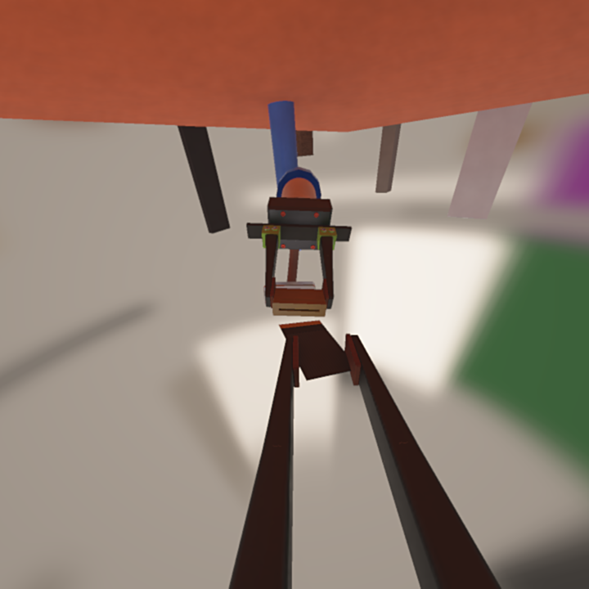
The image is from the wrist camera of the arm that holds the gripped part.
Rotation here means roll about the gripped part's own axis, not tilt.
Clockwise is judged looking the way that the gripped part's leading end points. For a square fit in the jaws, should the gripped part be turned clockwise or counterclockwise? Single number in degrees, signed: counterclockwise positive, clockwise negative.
11
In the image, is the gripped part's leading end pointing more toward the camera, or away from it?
Away
